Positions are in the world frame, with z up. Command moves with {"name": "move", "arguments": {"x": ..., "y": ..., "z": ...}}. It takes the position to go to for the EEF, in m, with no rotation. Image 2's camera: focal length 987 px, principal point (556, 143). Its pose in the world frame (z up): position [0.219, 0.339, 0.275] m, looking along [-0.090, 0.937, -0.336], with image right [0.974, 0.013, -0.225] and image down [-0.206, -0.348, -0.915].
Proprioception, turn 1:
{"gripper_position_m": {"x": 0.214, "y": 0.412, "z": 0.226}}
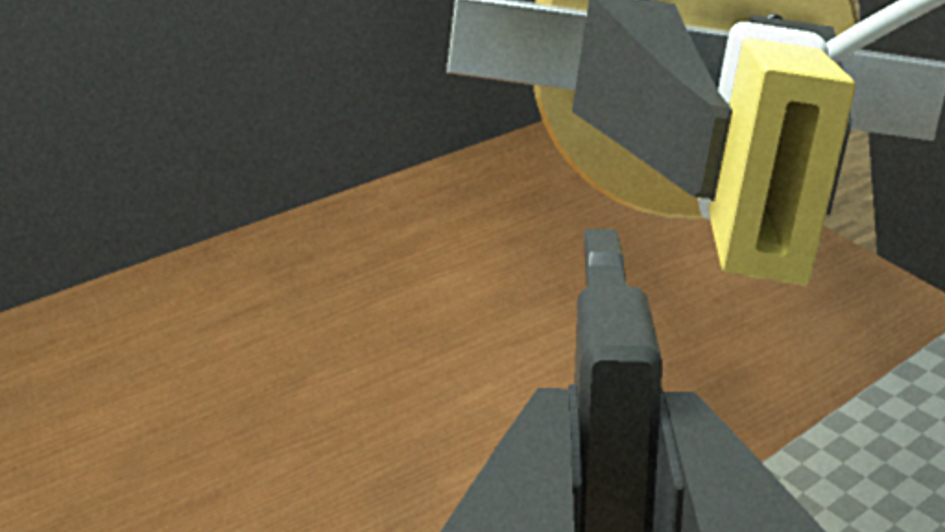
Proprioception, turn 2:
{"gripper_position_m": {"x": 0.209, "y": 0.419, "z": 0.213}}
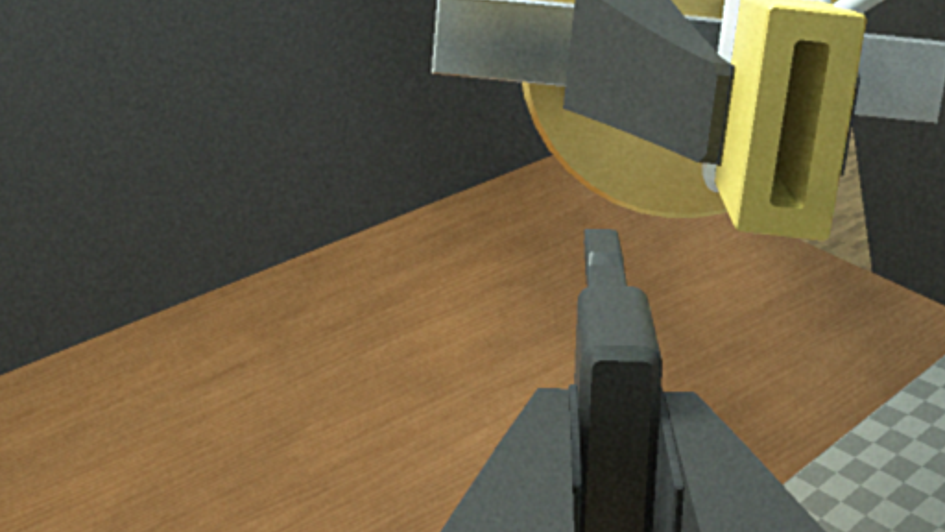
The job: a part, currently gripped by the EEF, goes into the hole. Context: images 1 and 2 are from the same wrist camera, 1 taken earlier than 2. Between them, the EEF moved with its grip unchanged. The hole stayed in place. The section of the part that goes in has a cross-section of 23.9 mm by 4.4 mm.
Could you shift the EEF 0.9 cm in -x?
{"name": "move", "arguments": {"x": 0.200, "y": 0.419, "z": 0.213}}
